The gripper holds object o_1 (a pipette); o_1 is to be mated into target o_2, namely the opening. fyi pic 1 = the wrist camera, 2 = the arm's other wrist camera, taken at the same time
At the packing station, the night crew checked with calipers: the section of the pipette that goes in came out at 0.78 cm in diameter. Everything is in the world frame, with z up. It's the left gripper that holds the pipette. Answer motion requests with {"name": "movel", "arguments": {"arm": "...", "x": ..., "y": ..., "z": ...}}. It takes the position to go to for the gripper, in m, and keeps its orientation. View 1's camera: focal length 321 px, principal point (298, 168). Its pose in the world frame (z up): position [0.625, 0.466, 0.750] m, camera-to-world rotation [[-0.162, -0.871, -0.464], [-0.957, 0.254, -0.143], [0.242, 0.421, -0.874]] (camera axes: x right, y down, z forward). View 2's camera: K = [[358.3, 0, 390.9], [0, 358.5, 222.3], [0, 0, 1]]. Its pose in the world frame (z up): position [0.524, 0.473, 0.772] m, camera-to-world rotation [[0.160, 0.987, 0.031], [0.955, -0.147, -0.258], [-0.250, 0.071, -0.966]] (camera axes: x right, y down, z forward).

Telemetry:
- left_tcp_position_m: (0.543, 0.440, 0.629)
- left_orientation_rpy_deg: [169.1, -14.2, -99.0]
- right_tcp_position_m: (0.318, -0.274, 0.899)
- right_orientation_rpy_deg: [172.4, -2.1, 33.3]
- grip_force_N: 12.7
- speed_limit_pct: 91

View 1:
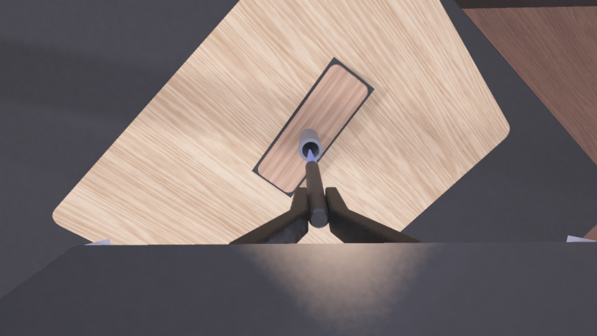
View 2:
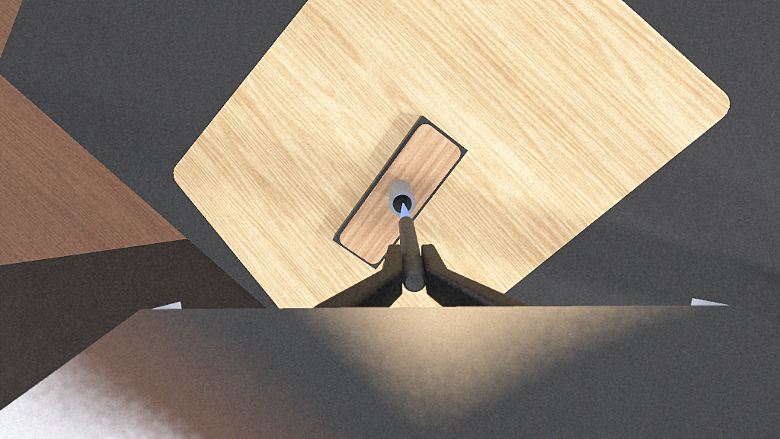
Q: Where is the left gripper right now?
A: (0.543, 0.440, 0.629)
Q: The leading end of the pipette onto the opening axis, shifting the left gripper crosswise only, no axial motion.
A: {"name": "movel", "arguments": {"arm": "left", "x": 0.543, "y": 0.439, "z": 0.629}}
